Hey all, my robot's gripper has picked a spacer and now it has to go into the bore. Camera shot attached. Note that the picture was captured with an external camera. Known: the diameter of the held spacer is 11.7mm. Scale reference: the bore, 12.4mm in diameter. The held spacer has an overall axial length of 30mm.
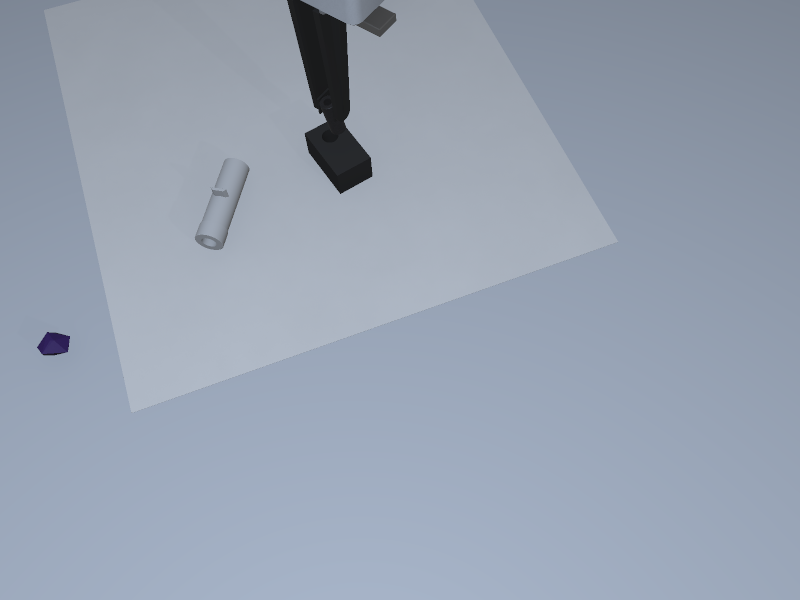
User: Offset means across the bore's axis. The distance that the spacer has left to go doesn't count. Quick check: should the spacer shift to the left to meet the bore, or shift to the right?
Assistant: It should shift to the left.
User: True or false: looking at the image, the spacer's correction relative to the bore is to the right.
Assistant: False
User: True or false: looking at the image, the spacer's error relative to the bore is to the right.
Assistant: True
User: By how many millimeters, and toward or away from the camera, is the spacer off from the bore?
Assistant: 1.6 mm toward the camera.
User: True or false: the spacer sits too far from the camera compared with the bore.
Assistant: False
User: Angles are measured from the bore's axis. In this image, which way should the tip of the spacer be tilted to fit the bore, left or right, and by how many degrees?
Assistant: Left, 9 degrees
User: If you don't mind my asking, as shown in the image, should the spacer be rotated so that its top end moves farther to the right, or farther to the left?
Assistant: Its top end should move 9° farther to the right.
